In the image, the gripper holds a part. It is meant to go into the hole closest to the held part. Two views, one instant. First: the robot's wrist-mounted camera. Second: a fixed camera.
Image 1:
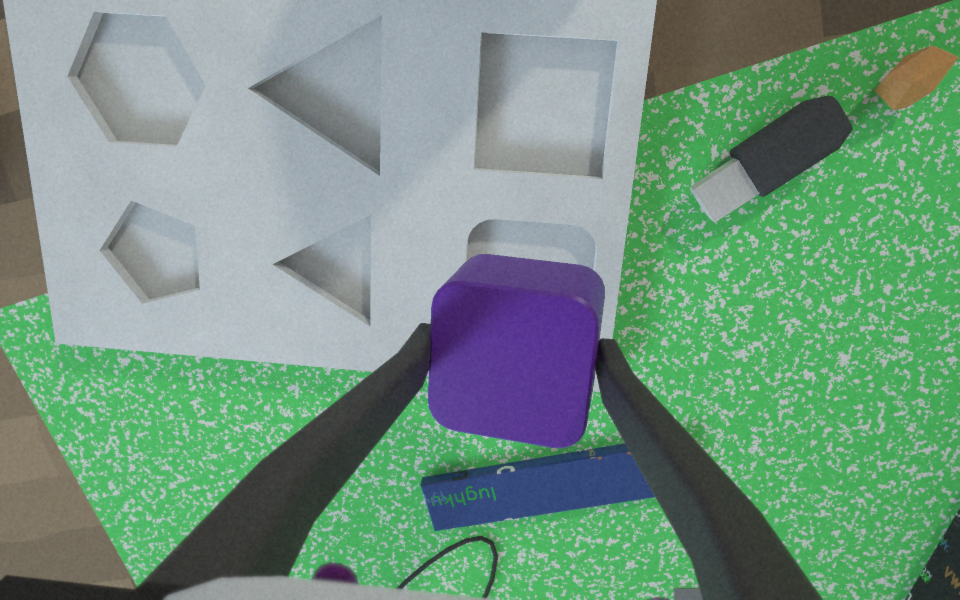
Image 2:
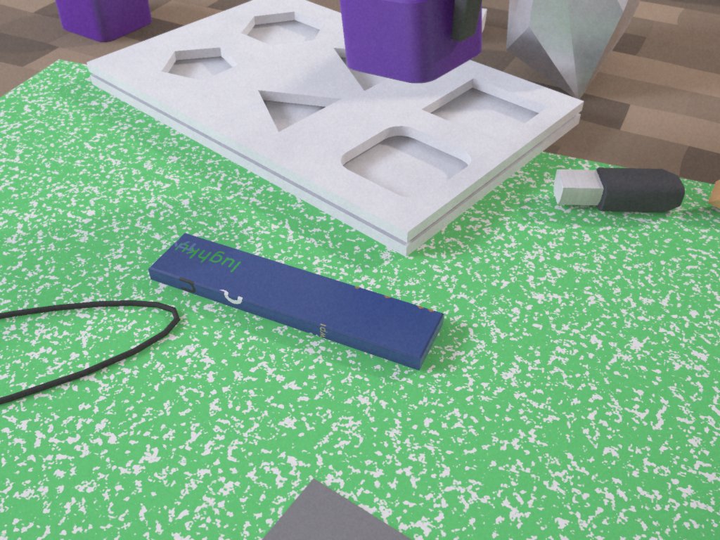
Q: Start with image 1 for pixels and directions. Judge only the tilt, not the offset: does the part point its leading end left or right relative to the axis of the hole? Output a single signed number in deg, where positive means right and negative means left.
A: +8
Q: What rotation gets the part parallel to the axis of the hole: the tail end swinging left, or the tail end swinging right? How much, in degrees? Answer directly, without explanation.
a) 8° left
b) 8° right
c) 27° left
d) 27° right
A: b
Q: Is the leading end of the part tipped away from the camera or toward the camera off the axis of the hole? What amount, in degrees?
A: 0°
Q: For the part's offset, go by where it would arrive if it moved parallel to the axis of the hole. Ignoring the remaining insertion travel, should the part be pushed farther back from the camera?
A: Yes.
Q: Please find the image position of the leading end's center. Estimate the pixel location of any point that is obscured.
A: (527, 327)
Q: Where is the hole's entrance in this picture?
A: (528, 284)
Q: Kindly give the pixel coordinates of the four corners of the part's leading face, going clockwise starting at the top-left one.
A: (463, 253), (605, 269), (589, 400), (457, 380)
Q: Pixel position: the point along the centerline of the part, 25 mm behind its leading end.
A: (511, 362)
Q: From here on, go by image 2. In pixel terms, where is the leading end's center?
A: (414, 58)
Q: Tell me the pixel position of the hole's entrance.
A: (406, 159)
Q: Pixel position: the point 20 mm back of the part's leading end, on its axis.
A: (411, 4)
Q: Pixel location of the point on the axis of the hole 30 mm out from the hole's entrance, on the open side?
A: (410, 93)
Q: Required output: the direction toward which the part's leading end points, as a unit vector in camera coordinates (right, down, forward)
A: [0.10, 0.81, 0.58]
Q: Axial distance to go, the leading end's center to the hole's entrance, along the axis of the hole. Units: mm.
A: 44.1 mm
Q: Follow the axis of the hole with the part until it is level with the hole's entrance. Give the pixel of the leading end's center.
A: (408, 158)
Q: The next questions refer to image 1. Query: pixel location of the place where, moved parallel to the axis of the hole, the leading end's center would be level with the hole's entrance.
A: (529, 282)
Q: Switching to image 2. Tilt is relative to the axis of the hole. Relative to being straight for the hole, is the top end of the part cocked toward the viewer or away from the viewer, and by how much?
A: Away from the viewer, 5°
